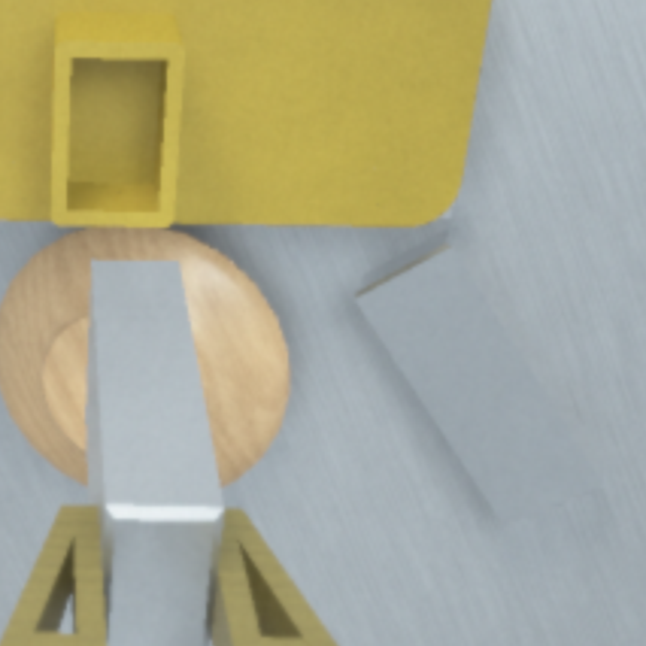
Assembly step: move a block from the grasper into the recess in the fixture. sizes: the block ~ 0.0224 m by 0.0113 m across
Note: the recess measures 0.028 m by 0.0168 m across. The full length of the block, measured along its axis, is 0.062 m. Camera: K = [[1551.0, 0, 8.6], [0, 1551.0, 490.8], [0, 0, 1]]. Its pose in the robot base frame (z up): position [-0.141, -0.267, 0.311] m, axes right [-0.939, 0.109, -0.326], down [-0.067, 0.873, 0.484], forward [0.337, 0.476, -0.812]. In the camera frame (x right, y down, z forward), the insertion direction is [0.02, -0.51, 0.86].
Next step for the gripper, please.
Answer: It's lined up and straight, so guide it straight in.

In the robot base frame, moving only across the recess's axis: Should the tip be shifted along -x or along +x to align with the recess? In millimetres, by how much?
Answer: 1 mm -x

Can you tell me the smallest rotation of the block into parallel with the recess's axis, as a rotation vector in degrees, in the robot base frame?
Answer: [0, 0, 0]

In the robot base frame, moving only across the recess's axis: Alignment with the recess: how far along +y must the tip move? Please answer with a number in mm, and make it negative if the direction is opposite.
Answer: 0

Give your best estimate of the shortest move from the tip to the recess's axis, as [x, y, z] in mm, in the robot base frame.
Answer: [-0.9, 0.2, -0.3]
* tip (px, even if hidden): (130,337)
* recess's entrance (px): (115,137)
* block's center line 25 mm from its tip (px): (139,427)
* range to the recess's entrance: 28.4 cm
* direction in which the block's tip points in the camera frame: [0.02, -0.51, 0.86]
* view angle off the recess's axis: 18.2 degrees
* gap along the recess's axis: 83 mm
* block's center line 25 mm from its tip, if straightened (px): (139,427)
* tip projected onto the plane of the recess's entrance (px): (110,136)
